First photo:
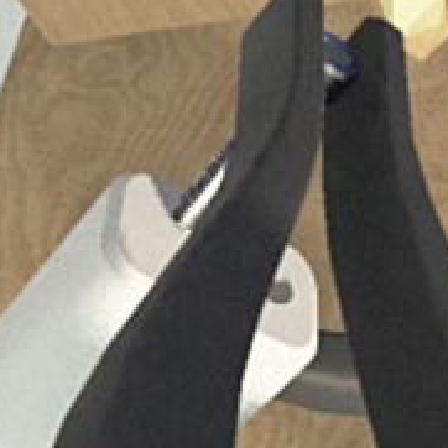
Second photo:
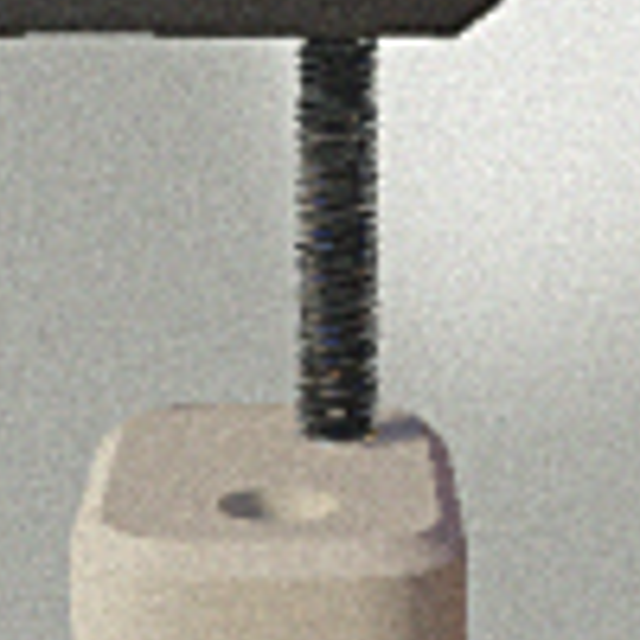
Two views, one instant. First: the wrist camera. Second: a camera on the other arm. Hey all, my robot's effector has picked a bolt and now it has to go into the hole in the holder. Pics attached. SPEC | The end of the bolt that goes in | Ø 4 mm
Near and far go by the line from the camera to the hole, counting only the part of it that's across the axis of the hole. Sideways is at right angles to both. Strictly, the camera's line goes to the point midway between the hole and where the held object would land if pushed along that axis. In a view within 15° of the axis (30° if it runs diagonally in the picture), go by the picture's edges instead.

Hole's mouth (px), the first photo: [271, 283]
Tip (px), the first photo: [186, 219]
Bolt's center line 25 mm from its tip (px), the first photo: [334, 53]
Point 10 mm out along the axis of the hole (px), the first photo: [330, 222]
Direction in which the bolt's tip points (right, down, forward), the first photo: [-0.58, 0.67, 0.47]
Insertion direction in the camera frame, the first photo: [-0.58, 0.67, 0.47]
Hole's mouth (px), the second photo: [277, 504]
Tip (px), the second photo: [337, 436]
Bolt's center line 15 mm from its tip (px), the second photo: [337, 102]
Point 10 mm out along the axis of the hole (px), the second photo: [276, 264]
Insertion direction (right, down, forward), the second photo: [0.00, 0.97, 0.24]
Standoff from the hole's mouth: 0 mm
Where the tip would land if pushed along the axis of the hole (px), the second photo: [337, 439]
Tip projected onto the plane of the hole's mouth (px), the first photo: [185, 220]

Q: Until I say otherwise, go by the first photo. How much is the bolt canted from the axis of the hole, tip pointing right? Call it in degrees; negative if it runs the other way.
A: 0

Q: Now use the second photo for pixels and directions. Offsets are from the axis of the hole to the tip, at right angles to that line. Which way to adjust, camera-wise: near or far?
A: Near.

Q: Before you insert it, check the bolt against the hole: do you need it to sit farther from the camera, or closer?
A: Closer

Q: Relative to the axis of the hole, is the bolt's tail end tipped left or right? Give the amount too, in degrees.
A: 0°
